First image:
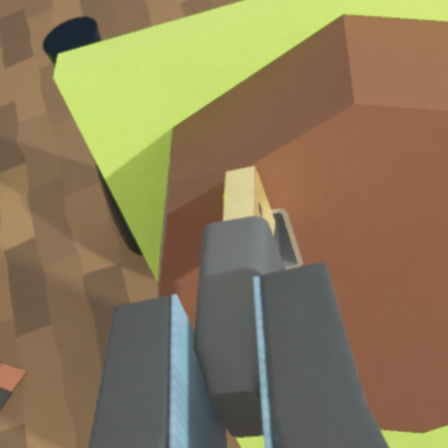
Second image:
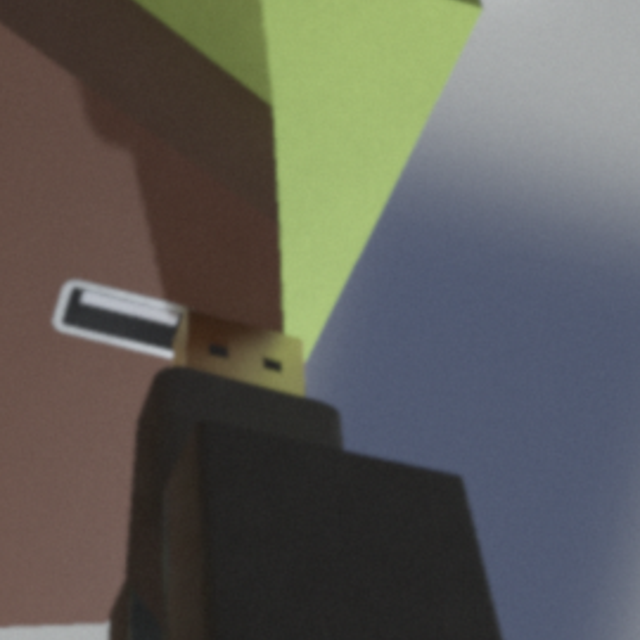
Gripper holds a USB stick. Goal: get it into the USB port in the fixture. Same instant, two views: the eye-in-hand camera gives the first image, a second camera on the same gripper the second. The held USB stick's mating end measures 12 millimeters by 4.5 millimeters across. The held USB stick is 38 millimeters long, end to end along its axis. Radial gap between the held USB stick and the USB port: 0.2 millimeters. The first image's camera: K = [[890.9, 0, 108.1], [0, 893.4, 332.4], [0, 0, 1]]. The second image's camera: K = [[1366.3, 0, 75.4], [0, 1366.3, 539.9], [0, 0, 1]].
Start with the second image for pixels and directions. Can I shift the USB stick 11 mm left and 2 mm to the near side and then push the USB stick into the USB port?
No. Tilt the USB stick's tail end 3° to the far side, pivoting on its tip. Then make that move, and guide it straight in.
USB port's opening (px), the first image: (274, 241)
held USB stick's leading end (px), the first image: (250, 196)
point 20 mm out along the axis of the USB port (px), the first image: (278, 343)
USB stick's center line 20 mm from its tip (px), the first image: (246, 303)
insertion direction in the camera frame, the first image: [0.08, -0.79, 0.60]
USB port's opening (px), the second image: (127, 320)
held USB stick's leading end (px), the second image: (237, 340)
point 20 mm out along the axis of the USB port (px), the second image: (117, 463)
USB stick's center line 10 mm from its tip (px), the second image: (237, 404)
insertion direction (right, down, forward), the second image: [0.07, -0.74, 0.67]
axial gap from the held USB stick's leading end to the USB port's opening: 0 mm
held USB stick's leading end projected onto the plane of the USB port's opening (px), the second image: (237, 337)
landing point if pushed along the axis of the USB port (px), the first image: (250, 194)

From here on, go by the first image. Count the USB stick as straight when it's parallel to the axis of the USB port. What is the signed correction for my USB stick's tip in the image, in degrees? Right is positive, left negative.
-2°
